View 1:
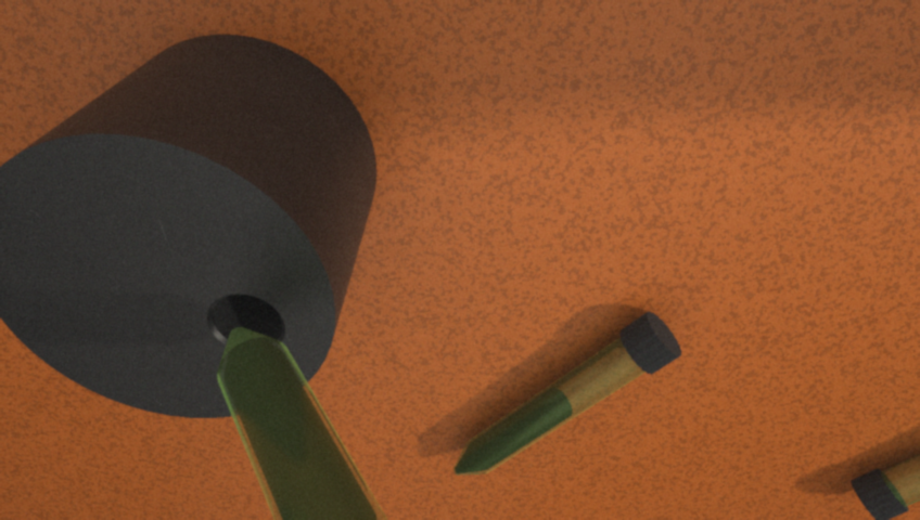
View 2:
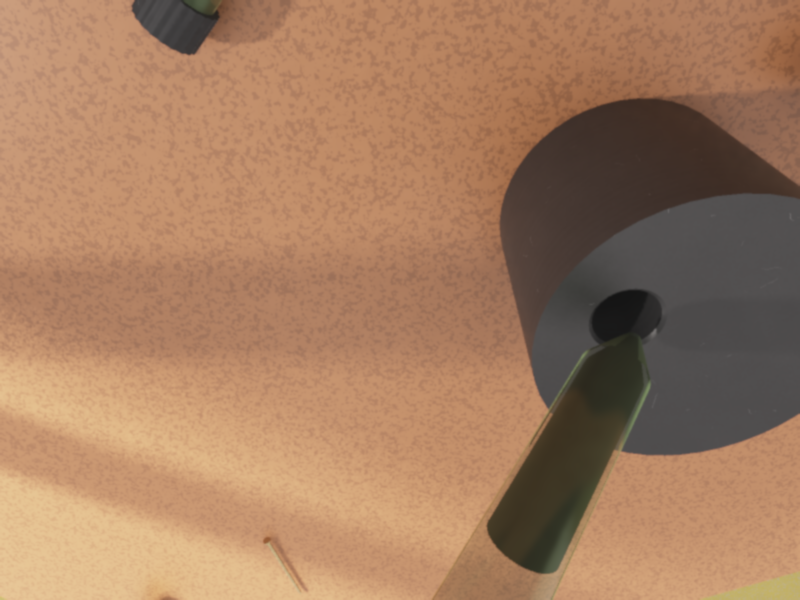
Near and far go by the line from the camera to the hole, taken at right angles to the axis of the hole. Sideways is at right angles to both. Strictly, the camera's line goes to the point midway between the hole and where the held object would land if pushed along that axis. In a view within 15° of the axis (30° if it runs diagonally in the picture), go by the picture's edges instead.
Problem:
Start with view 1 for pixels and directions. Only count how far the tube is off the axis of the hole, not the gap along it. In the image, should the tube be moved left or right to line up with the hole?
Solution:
Right
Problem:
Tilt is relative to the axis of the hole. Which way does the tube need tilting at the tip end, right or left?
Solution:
Right
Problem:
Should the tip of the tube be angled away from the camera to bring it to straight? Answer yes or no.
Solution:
no
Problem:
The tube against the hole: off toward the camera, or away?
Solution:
toward the camera
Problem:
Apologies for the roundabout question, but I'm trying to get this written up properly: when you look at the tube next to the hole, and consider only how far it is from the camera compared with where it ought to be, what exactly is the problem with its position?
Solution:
It's too close to the camera
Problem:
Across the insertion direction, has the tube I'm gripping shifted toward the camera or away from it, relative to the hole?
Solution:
It has shifted toward the camera.
